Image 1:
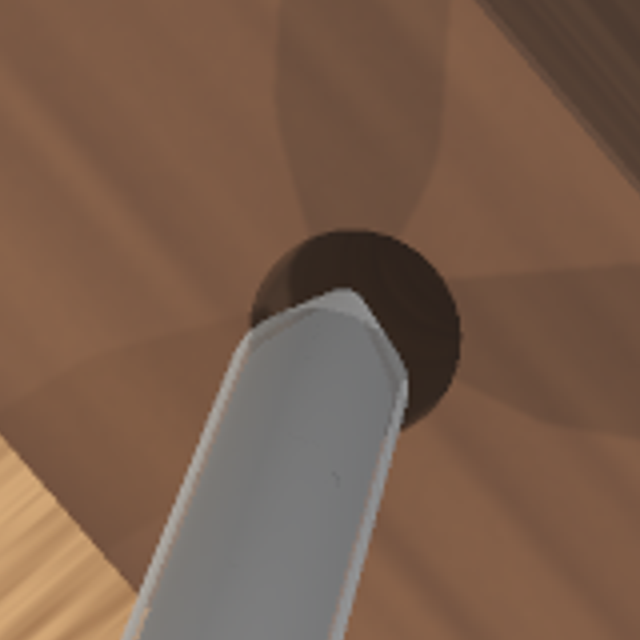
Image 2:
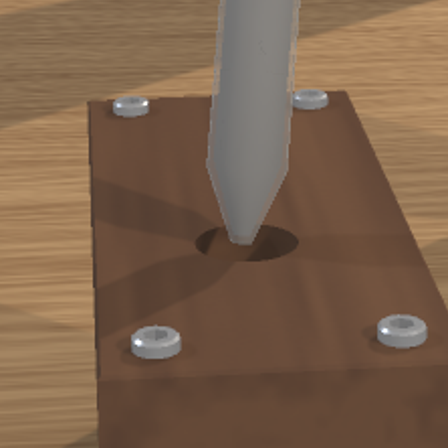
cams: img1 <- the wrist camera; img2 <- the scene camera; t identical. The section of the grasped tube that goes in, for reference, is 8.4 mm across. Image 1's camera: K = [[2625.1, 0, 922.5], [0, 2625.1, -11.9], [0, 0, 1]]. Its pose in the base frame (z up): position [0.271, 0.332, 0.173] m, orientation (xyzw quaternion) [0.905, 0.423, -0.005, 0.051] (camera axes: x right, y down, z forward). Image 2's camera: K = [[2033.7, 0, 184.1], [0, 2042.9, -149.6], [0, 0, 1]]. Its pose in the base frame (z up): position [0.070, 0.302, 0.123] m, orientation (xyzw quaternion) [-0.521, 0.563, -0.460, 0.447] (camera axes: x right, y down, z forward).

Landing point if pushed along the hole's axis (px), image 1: (346, 305)
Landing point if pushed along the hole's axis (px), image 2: (241, 247)
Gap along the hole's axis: 0.5 mm
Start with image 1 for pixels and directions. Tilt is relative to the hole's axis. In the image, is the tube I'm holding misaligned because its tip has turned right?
No
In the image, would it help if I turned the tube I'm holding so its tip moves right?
Yes
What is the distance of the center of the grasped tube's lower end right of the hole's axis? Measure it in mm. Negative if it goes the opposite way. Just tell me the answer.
-0.4
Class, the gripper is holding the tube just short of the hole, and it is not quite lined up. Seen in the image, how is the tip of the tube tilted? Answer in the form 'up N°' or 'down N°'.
up 17°
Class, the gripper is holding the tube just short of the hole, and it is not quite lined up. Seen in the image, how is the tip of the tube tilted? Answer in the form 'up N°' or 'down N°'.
up 17°
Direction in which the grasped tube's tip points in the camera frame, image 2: [-0.08, 0.99, -0.12]
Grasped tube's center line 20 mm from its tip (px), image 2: (256, 48)
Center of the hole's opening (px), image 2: (246, 242)
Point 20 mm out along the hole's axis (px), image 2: (243, 55)
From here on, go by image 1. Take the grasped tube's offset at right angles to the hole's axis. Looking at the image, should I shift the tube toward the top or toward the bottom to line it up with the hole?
Shift it toward the bottom of the image.
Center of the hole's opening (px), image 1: (354, 335)
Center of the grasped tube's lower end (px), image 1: (344, 307)
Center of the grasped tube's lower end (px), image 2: (241, 243)
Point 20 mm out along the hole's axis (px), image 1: (229, 438)
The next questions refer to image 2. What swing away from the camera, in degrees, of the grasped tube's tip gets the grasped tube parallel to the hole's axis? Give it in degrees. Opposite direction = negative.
17
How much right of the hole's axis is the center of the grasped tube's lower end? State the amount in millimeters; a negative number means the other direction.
-0.6
